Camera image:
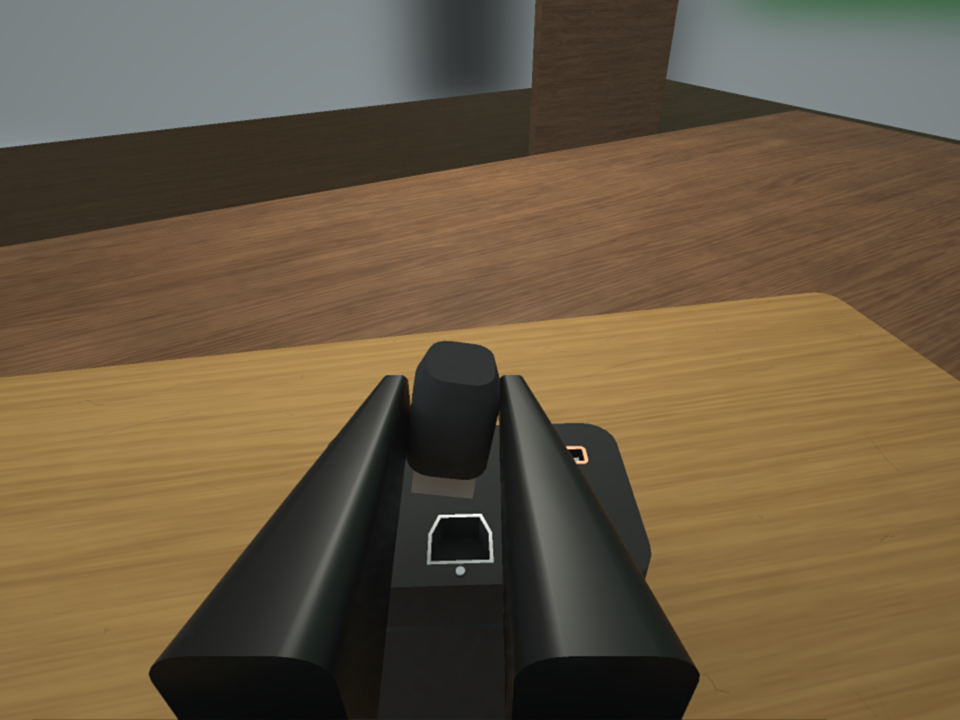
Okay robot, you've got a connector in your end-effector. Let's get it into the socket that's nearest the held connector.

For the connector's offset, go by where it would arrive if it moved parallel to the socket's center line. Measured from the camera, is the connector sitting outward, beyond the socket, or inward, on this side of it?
Outward
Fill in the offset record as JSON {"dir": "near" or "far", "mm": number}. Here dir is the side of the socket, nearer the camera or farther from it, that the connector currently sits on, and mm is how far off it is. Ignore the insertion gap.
{"dir": "far", "mm": 4}
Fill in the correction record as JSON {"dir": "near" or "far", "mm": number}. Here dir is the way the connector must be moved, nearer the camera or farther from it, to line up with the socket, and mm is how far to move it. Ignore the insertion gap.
{"dir": "near", "mm": 4}
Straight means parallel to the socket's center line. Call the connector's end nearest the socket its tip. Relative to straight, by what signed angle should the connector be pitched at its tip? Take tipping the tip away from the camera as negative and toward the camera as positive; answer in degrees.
+3.1°
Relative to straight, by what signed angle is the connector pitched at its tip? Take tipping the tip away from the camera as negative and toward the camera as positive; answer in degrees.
-3.1°
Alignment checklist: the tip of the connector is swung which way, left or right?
left
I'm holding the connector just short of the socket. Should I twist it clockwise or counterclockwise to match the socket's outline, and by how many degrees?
Counterclockwise, 2.0 degrees.
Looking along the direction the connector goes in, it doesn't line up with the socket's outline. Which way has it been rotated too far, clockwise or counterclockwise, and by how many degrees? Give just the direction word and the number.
clockwise 2.0
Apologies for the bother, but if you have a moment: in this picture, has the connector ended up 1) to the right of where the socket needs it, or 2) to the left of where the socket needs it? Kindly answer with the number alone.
2
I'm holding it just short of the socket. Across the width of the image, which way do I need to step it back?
To the right.
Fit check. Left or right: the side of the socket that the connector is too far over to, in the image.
Left
